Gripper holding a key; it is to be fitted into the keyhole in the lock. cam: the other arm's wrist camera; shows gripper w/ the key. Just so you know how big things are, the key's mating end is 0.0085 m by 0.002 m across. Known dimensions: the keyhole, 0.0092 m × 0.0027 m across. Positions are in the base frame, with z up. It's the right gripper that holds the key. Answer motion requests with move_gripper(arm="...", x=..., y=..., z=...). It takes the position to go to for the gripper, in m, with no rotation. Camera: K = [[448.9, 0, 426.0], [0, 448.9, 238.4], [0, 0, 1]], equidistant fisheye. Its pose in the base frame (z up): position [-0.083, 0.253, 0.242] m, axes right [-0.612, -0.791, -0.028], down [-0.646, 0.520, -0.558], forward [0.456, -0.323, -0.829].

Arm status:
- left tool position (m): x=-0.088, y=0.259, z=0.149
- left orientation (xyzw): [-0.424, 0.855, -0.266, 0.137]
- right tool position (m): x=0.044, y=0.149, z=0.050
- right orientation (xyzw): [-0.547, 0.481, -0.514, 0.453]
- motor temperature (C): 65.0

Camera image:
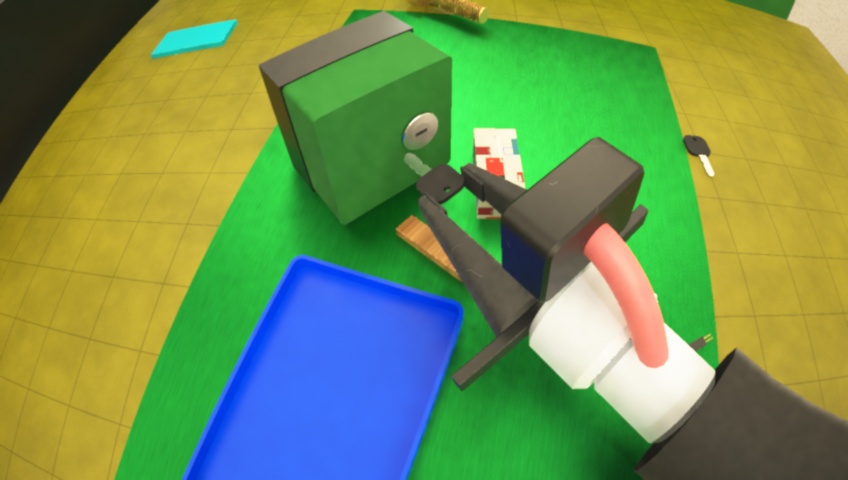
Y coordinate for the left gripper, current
0.259
